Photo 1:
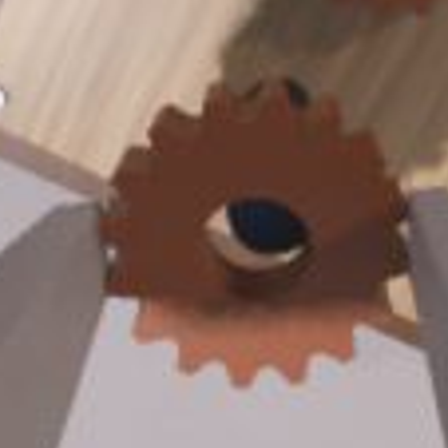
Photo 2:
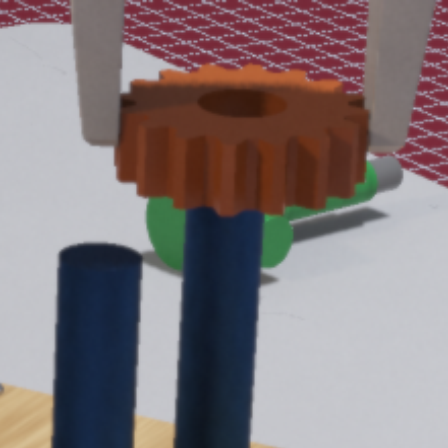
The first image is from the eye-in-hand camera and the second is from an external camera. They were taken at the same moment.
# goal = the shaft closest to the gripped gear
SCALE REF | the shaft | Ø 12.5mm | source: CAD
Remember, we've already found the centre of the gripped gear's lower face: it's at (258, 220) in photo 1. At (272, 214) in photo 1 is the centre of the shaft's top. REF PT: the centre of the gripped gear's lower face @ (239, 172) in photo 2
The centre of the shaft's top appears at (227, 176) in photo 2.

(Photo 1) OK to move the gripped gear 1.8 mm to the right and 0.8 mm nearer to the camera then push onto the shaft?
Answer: Yes. It's already straight, so go ahead.
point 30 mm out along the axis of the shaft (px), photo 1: (267, 307)
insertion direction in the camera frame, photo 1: [-0.08, -0.38, 0.92]
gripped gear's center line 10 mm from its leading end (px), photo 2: (242, 112)
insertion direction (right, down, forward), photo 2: [-0.04, 0.91, 0.42]
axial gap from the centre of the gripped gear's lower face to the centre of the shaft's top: 0.6 mm
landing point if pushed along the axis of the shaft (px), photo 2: (239, 176)
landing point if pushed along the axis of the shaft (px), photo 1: (258, 218)
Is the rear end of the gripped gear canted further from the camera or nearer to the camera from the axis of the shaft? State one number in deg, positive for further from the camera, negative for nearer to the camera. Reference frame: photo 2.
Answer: -1
